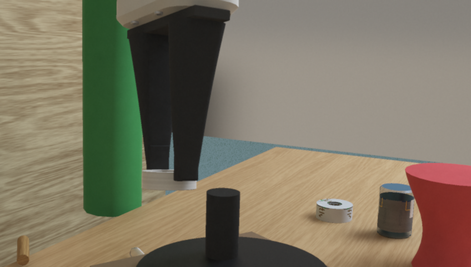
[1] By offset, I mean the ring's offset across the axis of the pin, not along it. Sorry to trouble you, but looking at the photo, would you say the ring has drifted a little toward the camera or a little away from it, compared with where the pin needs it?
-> toward
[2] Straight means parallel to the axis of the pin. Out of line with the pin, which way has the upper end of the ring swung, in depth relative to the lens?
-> Away from the lens
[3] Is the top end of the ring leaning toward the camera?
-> No
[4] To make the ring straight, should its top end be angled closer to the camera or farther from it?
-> It should be angled closer to the camera.
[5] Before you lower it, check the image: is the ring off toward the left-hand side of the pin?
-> Yes
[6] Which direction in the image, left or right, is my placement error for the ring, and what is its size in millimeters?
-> Left, 33.2 mm
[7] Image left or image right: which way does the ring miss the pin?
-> Image left
